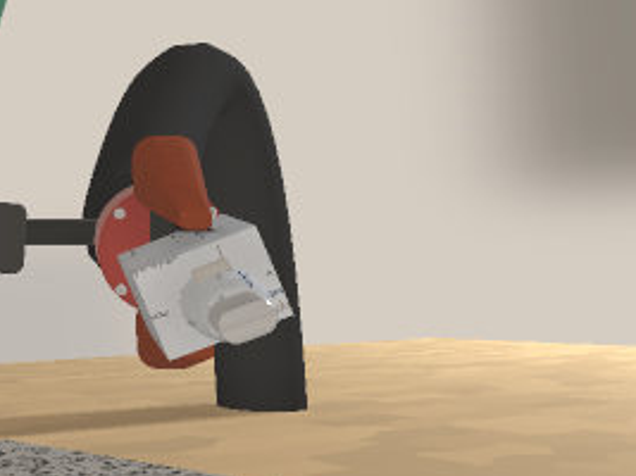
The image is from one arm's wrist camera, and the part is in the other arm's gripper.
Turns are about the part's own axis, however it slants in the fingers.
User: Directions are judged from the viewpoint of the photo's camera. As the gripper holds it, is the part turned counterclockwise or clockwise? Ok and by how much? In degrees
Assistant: counterclockwise, 21.2°
